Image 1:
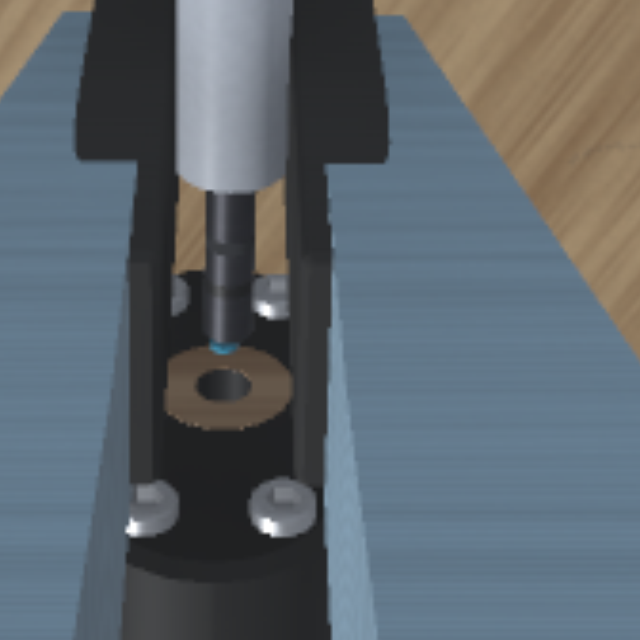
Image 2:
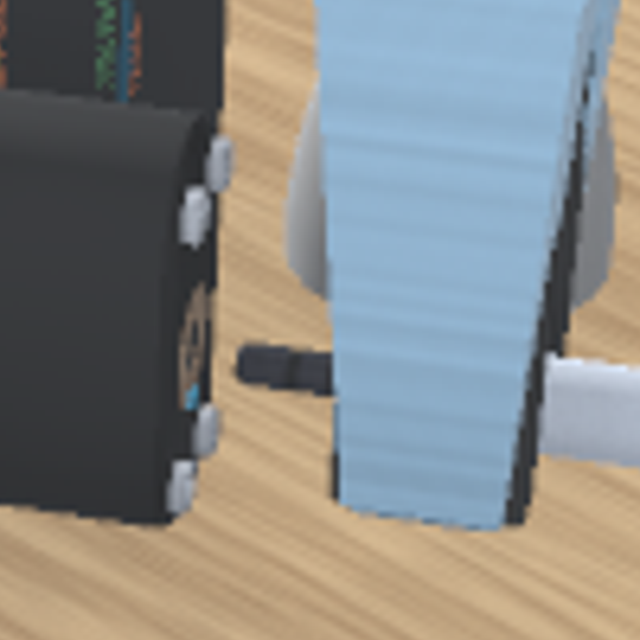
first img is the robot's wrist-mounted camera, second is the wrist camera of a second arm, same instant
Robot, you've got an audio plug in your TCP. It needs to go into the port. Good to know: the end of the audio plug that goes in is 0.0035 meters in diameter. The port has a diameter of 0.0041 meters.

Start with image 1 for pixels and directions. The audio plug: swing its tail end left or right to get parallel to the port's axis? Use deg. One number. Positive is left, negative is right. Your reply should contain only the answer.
0
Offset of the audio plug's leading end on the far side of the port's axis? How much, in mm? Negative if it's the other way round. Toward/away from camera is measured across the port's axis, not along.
0.7
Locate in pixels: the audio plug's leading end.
(228, 335)
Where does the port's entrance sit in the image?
(223, 385)
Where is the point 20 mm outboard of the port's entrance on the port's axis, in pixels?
(226, 140)
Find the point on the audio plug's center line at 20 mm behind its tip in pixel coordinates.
(233, 86)
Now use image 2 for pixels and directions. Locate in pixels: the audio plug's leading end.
(238, 362)
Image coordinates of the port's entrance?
(192, 346)
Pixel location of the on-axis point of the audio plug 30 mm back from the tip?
(614, 414)
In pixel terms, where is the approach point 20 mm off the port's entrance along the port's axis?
(440, 381)
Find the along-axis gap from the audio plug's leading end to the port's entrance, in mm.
3.9 mm
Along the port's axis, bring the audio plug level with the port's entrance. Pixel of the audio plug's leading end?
(191, 355)
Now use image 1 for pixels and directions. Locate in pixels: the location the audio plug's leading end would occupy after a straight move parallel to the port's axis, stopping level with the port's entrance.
(227, 380)
